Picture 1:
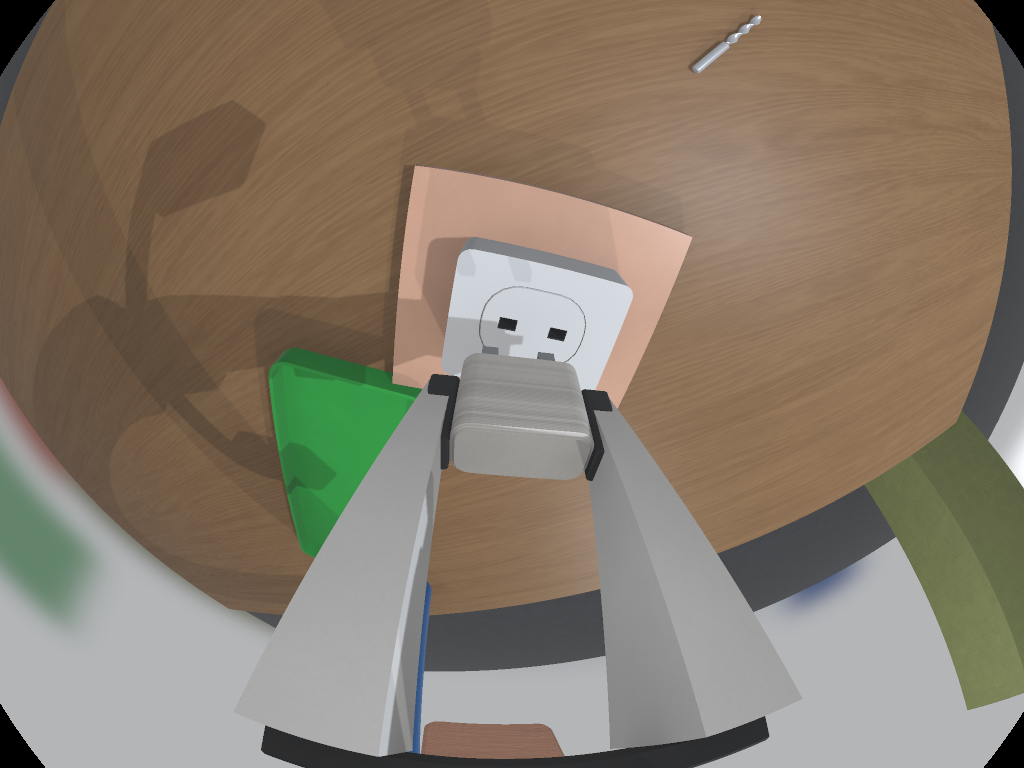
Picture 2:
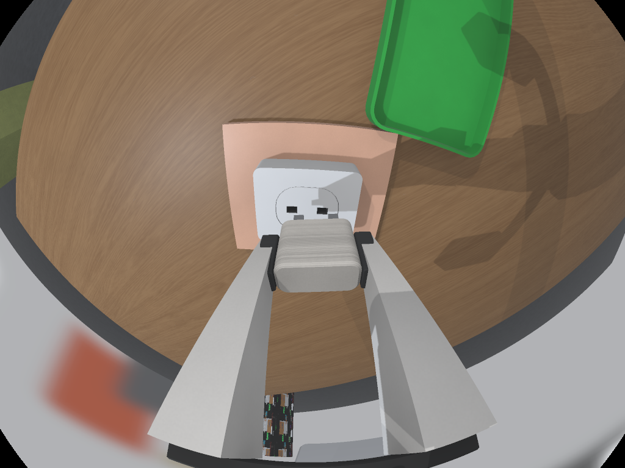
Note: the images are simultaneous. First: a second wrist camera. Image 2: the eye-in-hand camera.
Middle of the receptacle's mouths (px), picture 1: (532, 329)
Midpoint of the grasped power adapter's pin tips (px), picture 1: (517, 353)
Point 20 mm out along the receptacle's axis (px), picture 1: (535, 353)
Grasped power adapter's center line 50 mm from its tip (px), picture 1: (520, 441)
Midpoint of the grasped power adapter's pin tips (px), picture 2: (315, 216)
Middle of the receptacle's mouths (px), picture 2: (307, 210)
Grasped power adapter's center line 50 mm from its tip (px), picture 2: (317, 270)
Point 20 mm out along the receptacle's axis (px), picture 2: (306, 225)
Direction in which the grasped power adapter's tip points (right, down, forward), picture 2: [-0.01, -0.59, 0.81]
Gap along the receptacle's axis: 15.4 mm
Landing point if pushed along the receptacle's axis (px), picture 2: (315, 205)
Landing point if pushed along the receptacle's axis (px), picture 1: (517, 335)
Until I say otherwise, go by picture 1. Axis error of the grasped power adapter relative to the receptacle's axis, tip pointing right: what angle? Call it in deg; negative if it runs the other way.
0
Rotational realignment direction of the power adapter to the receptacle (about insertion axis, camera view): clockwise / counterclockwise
clockwise
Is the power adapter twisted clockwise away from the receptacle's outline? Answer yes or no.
No
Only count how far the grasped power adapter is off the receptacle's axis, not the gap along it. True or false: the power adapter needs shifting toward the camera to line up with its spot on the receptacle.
True
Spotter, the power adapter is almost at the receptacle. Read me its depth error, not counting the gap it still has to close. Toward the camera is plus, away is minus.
-2.3 mm
